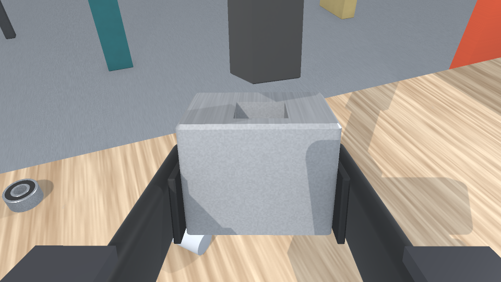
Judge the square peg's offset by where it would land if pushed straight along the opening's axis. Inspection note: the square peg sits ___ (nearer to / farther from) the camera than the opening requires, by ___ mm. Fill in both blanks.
Farther from, 2.0 mm
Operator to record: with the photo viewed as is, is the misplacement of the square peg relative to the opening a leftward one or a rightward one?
Rightward
